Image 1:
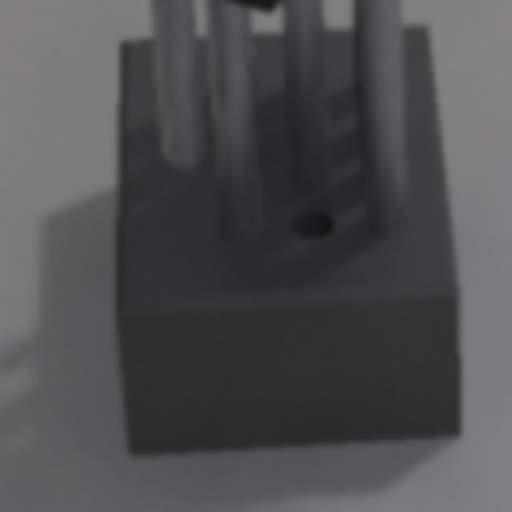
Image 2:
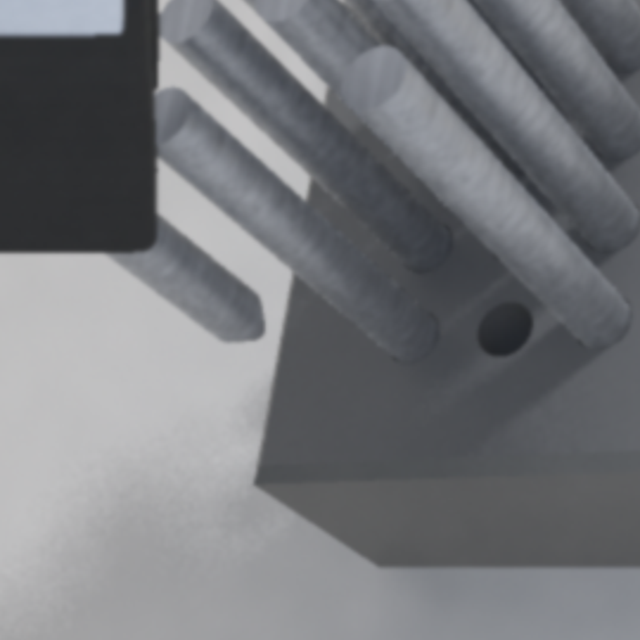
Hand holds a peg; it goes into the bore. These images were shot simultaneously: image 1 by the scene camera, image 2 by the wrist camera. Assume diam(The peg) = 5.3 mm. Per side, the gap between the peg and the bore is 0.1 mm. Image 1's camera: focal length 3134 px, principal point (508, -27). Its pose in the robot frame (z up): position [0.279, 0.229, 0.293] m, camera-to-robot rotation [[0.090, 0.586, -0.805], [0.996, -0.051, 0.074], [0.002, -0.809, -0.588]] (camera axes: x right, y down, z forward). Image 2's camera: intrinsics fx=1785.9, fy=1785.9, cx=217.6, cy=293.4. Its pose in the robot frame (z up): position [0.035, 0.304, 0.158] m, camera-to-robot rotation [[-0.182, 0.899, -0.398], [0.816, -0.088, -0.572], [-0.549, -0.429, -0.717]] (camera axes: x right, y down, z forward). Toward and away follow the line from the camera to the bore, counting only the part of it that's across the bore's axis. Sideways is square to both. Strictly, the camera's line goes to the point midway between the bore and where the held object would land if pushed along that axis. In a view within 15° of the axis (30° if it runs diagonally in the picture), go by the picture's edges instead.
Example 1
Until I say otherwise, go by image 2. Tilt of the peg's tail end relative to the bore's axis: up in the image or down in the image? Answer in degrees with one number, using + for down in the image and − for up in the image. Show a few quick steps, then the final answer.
Tip at (256, 330)
10 mm back along its center line: (192, 281)
If it were straight, that would be at (192, 281)
The difference has a component of 0.0 px up in the image
At about 11.9 px/mm, that's 0.0 / 11.9 = 0.0 mm
Its tail end leans asin(0.0 / 10) = 0° that way
So: 0
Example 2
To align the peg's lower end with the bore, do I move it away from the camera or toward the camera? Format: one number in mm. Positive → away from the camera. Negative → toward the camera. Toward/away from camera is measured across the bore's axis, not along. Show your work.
Image 2: tip at (256, 330), bore at (505, 329)
Image 1: tip at (185, 167), bore at (313, 225)
Let g be the gap along the axis, d the offset away from image 2's camera, and s the offset downward in image 2
s ≈ 14.5 mm
In image 2 it looks 15.4 mm out along the axis: 0.6 g + 0.8 d - 0.06 s = 15.4
In image 1 it looks -15.7 mm across the axis (right is positive): -0.79 d - 0.62 s = -15.7
Solving: g = 15.8 mm, d = 8.5 mm
So: -8.5
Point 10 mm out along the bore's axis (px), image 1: (311, 166)
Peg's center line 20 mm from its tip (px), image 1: (175, 41)
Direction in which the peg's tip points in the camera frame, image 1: [0.00, 0.81, 0.59]
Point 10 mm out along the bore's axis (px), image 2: (455, 281)
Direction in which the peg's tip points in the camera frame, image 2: [0.55, 0.43, 0.72]
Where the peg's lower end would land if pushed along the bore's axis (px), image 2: (346, 400)
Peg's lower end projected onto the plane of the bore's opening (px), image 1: (192, 263)
